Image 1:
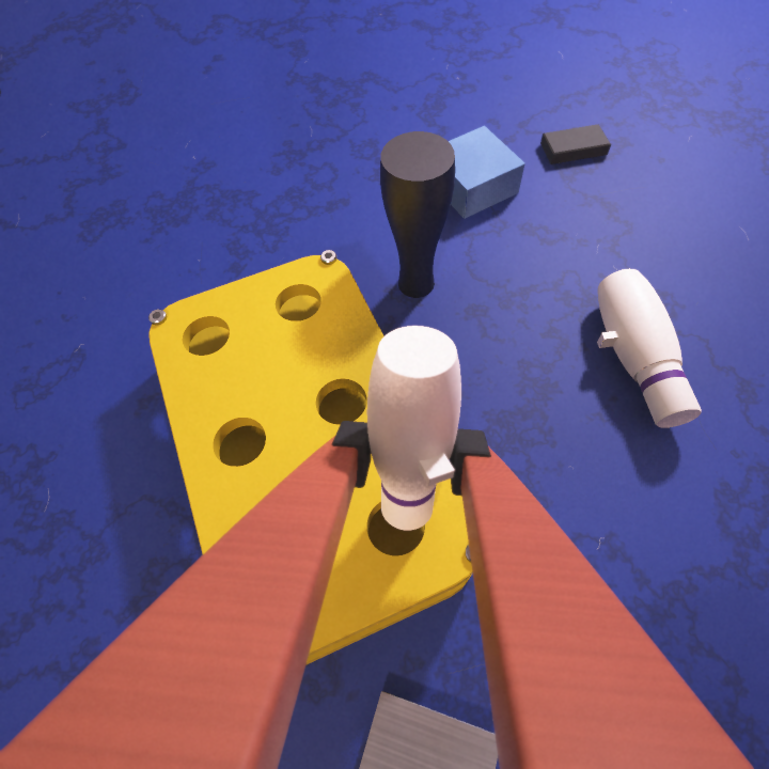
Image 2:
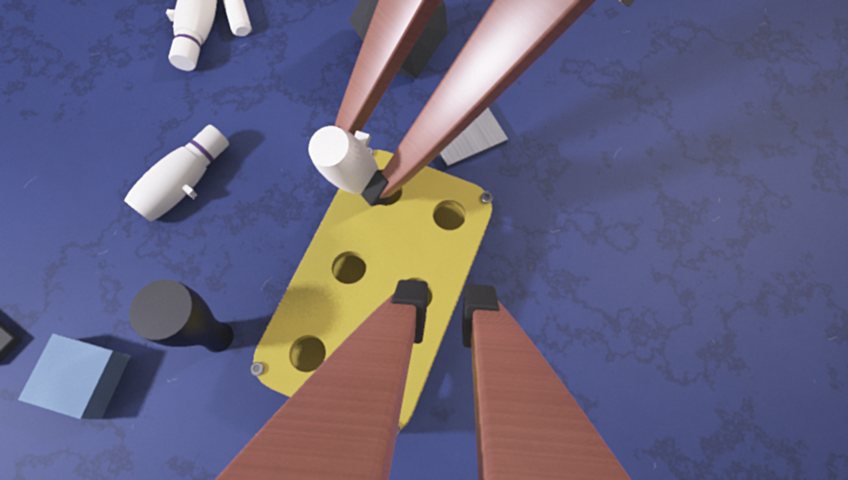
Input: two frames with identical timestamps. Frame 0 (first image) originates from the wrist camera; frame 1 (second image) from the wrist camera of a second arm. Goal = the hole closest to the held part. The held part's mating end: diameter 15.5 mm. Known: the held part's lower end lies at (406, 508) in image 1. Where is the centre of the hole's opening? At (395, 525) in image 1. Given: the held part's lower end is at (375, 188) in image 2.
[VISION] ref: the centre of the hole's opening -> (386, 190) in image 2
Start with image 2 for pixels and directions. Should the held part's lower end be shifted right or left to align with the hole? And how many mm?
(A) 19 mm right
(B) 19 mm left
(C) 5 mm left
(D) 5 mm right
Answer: D
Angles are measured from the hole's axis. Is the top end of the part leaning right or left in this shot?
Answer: Left.
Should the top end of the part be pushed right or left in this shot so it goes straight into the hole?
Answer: Right.
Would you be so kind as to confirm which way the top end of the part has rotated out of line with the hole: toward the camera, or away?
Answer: Toward
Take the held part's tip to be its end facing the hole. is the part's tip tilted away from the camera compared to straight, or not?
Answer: yes
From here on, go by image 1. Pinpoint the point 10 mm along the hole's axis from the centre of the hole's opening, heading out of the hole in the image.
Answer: (394, 517)
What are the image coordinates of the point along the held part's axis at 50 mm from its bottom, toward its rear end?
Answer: (414, 391)
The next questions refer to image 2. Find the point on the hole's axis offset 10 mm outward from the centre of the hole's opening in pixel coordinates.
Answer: (385, 182)
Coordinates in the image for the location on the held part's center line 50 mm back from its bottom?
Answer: (340, 156)
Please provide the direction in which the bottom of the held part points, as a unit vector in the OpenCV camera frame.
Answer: [0.23, 0.18, 0.96]
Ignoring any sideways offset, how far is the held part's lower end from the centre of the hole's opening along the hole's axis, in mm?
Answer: 4 mm
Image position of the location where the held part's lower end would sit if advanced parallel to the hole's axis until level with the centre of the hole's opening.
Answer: (375, 191)
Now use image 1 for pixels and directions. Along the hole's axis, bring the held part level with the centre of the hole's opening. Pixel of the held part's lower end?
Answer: (406, 511)
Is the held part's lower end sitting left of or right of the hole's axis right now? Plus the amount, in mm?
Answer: right, 3 mm
